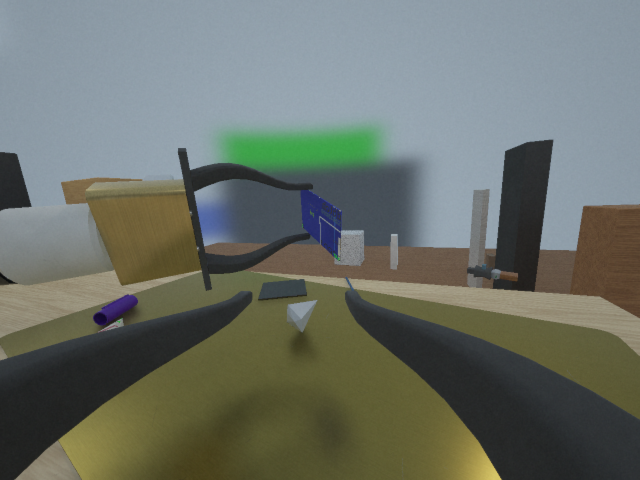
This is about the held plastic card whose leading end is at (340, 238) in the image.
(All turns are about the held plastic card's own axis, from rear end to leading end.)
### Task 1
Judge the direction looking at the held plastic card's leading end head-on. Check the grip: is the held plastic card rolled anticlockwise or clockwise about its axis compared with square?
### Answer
Anticlockwise

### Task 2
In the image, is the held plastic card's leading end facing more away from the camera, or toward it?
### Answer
Toward

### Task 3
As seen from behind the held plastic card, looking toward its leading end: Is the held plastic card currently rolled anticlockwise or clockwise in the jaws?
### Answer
Clockwise

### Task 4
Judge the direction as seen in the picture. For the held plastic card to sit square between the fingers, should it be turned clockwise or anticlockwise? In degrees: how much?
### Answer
Clockwise, 6 deg
